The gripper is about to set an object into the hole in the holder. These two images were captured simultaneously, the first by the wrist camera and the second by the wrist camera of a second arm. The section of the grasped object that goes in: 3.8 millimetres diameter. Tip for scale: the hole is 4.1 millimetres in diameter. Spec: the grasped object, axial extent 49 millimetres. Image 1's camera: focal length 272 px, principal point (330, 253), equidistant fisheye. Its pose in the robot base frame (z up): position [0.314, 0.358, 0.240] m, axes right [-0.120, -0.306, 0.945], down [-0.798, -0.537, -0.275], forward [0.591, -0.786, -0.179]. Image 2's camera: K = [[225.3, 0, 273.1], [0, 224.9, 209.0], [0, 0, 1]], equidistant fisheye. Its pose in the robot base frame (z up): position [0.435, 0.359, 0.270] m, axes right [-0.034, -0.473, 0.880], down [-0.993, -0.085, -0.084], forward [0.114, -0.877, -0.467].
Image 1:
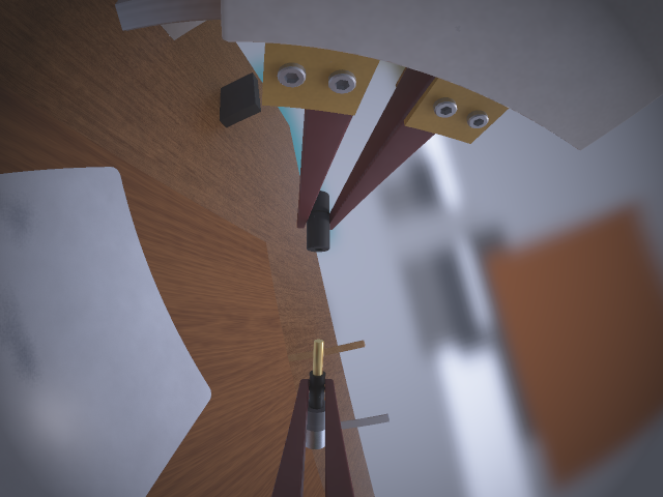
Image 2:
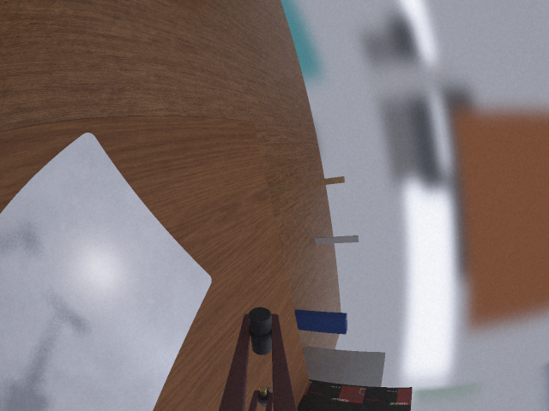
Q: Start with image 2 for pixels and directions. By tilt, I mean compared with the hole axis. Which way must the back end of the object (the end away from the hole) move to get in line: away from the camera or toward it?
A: Toward it
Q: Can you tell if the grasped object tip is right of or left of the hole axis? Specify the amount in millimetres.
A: 1.4 mm left
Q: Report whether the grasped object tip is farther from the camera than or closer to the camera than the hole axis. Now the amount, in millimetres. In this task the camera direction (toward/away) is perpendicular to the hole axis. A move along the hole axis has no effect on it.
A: 5.4 mm closer
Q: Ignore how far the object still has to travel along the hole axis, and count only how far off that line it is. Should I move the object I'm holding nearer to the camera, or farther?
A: I should move it farther.
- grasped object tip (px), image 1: (319, 340)
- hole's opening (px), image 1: (318, 249)
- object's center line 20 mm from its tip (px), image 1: (316, 387)
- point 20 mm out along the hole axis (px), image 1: (318, 299)
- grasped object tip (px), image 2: (262, 389)
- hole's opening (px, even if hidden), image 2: (262, 347)
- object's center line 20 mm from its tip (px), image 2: (263, 394)
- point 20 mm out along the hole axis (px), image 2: (263, 368)
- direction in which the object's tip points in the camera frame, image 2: [0.01, -0.84, -0.54]
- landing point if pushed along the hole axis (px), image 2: (259, 356)
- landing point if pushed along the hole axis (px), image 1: (318, 246)
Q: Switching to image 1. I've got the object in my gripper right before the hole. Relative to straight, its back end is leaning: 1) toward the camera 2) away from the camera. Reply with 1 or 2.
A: 2
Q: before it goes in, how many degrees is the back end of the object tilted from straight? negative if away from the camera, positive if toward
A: -14.5°
